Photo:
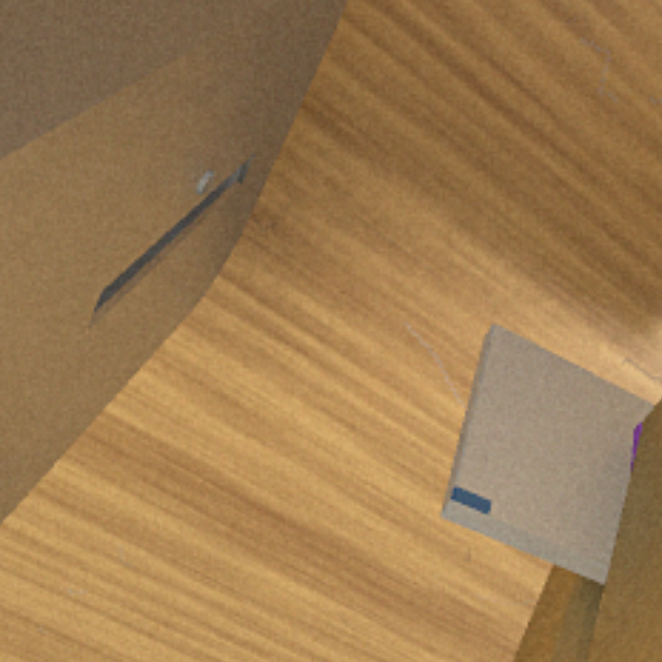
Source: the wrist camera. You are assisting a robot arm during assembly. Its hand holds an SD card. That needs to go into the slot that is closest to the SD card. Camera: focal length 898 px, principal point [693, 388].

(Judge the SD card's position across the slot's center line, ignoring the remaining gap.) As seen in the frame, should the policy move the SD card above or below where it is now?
Above
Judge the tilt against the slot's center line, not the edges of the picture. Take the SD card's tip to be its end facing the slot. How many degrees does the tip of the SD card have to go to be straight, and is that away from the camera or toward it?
2°, away from the camera
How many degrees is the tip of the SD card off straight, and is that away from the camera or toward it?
2°, toward the camera
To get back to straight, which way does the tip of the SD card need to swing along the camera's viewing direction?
Away from the camera
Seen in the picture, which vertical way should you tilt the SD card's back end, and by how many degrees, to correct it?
Down, 2°
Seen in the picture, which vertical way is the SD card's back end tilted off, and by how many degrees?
Up, 2°
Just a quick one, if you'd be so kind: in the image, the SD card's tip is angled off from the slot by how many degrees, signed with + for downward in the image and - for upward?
+2°
